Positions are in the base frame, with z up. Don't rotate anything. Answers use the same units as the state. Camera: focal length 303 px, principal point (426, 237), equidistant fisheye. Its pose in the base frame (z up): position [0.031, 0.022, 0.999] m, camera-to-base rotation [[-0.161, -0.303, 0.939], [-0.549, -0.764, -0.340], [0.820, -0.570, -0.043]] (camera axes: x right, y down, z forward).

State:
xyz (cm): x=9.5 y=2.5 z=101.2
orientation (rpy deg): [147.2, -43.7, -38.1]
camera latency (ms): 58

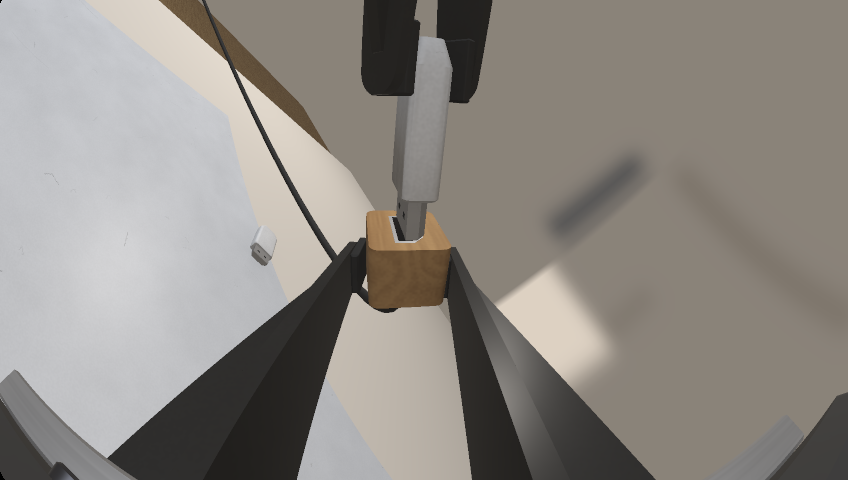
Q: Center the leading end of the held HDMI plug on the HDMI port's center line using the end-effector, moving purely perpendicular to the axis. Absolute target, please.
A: x=10.1 y=2.6 z=101.2
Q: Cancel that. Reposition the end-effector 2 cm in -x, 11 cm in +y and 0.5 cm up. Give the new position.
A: x=7.5 y=13.5 z=101.7
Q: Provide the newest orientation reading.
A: [147.2, -43.7, -38.1]
